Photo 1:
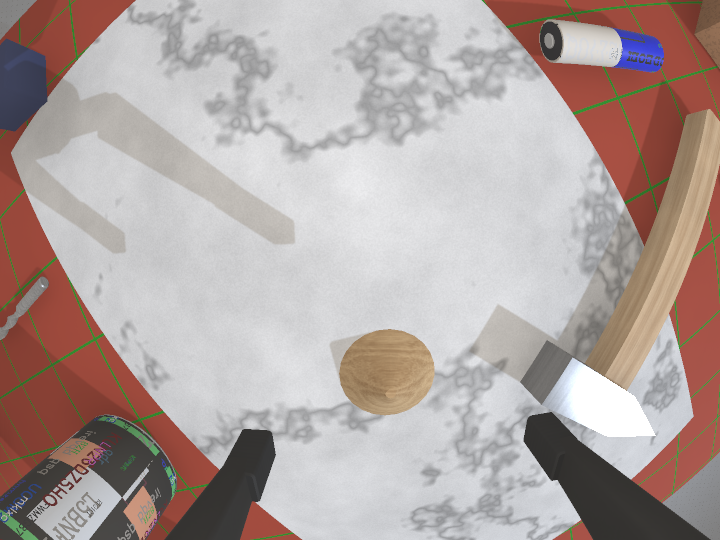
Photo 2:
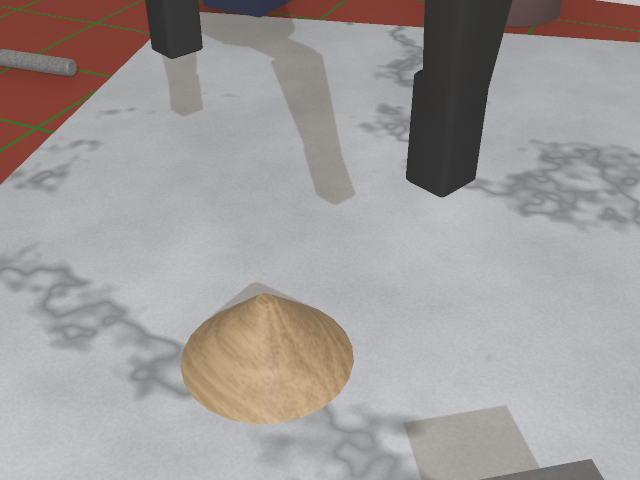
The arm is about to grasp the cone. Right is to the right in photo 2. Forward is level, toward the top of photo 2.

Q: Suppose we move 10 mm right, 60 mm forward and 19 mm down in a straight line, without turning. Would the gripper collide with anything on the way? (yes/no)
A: no
